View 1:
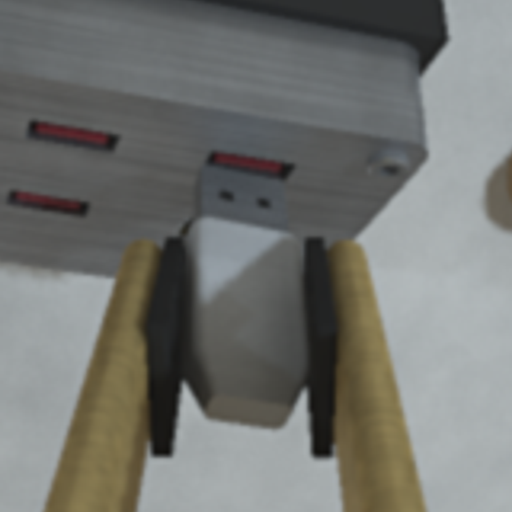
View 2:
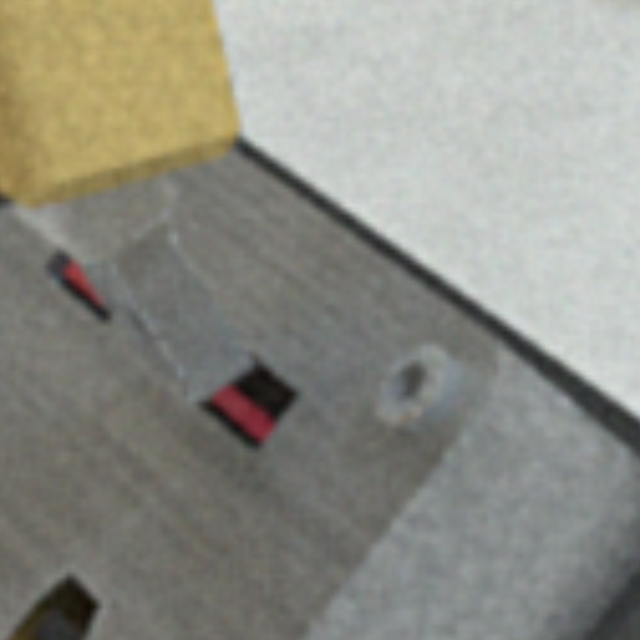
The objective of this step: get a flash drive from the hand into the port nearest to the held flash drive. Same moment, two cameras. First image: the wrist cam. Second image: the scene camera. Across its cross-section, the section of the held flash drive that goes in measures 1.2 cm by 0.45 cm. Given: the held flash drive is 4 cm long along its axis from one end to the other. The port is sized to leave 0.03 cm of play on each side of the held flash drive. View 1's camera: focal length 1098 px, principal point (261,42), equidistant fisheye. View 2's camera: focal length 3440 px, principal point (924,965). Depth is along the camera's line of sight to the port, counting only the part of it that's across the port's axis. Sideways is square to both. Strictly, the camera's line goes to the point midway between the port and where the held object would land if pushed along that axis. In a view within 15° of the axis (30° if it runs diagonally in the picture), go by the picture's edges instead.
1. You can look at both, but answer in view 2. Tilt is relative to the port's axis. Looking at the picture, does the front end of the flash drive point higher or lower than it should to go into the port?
lower

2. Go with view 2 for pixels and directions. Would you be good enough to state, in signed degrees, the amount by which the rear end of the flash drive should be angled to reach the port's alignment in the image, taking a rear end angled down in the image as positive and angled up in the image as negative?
+19.1°

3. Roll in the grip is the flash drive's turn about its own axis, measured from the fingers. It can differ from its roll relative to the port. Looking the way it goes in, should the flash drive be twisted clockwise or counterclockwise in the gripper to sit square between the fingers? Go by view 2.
It should be twisted counterclockwise in the gripper.

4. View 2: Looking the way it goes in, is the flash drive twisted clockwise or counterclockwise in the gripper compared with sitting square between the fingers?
It's twisted clockwise in the gripper.

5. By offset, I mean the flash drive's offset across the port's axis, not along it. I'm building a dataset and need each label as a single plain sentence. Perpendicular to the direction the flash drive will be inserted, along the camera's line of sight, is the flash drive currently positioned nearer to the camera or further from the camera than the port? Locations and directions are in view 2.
It is positioned further from the camera.

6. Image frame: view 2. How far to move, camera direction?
1.6 mm toward the camera.
